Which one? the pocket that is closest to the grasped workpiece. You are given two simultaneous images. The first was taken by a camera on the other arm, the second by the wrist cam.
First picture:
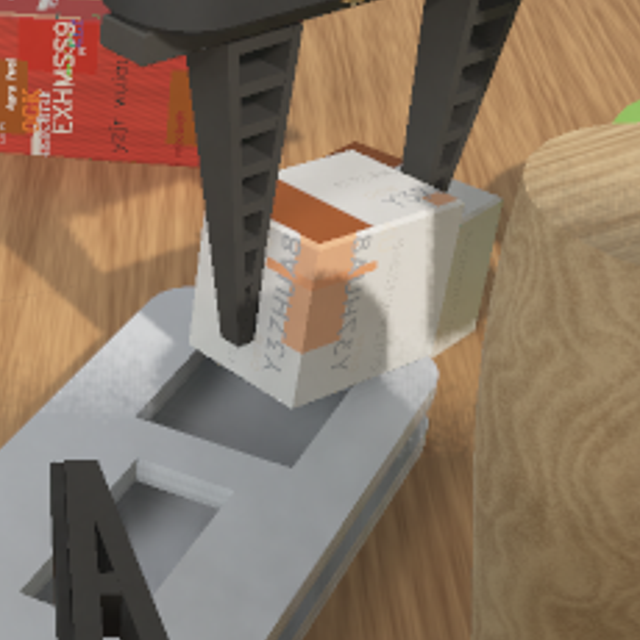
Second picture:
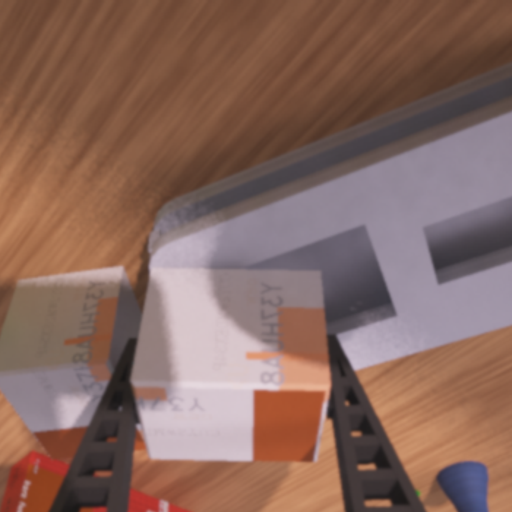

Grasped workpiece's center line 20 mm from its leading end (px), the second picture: [234, 367]
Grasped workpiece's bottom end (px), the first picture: [309, 352]
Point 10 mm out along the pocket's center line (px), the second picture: [304, 326]
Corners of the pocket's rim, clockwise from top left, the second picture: [197, 283], [364, 224], [397, 315], [249, 361]

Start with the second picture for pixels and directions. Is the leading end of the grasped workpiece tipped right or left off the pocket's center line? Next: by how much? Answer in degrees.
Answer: 3.3 deg right

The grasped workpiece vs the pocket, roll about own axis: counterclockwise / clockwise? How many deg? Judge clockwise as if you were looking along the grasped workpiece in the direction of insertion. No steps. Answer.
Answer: 23.8 deg clockwise

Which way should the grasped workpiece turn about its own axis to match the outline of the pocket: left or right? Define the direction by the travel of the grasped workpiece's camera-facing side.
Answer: Left
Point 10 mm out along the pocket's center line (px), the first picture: [260, 349]
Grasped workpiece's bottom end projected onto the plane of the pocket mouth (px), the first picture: [309, 359]
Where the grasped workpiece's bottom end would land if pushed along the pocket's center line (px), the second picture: [236, 306]
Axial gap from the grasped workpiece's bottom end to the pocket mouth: 1.7 mm
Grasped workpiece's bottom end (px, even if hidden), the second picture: [236, 310]
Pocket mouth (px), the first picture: [256, 388]
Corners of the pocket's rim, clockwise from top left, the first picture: [224, 318], [370, 361], [292, 468], [134, 416]
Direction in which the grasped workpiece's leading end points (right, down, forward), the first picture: [-0.05, 0.82, 0.56]
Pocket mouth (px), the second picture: [300, 300]
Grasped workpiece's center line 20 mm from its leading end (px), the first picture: [323, 272]

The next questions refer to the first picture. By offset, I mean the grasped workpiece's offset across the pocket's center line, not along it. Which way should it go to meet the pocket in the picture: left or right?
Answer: Left

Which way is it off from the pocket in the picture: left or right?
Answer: Right
